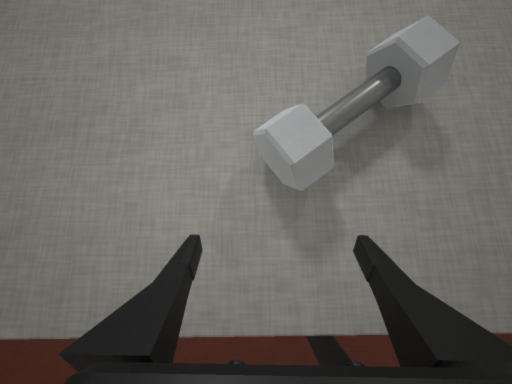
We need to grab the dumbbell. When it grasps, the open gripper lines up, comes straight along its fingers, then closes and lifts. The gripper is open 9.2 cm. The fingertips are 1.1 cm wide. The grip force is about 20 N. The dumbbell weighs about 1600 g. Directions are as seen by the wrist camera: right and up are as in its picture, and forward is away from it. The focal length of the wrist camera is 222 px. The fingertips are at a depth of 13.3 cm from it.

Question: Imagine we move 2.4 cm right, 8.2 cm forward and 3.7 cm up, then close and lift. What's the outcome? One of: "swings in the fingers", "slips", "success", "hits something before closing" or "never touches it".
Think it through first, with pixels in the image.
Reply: Open fingertips: [247, 185] and [342, 184]
Their height above the table: 1.3 cm
Way in: clear.
The fingers overlap it by 1.8 cm from their tips.
They meet a corner or a slope.
That's too steep for friction to hold.
Answer: slips

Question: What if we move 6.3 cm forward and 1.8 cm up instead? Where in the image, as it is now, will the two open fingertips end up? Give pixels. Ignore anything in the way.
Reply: [218, 206] and [323, 206]

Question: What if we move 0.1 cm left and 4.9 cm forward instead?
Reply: [214, 229] and [326, 229]

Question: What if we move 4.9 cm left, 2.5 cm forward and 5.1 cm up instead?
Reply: [141, 164] and [269, 163]

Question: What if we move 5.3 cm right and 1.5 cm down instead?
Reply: [289, 267] and [443, 268]

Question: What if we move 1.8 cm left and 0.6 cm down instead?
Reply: [171, 252] and [324, 252]

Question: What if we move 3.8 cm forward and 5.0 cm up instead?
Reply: [213, 167] and [332, 166]

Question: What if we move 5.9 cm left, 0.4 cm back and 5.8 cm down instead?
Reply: [99, 343] and [256, 345]

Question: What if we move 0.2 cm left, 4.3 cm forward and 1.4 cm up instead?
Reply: [211, 213] and [327, 213]
